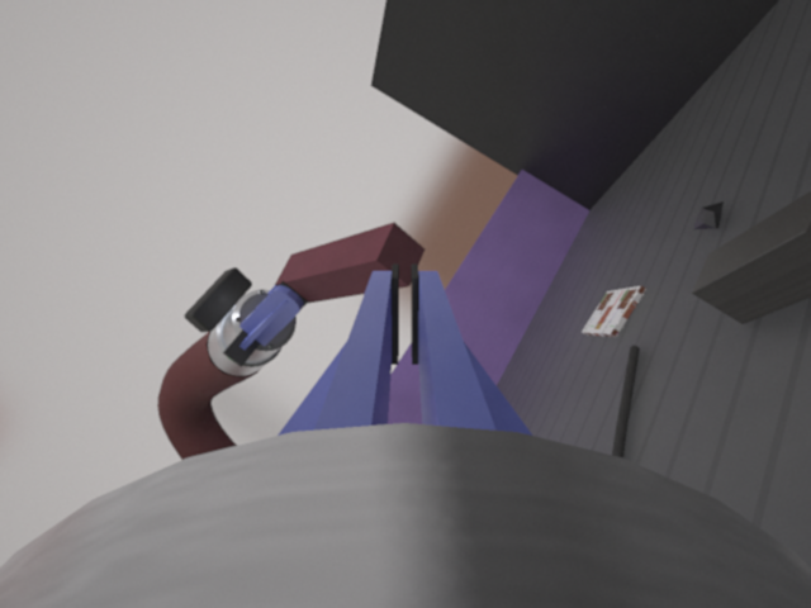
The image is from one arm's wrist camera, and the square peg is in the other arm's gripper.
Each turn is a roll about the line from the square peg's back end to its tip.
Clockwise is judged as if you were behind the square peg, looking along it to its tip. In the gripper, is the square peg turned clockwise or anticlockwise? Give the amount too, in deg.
clockwise, 12 deg

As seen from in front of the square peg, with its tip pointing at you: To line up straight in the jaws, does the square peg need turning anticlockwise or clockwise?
clockwise

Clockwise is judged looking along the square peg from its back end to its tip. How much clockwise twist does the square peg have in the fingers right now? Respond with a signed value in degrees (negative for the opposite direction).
12

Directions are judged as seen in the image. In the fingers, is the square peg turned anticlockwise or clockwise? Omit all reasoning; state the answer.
anticlockwise
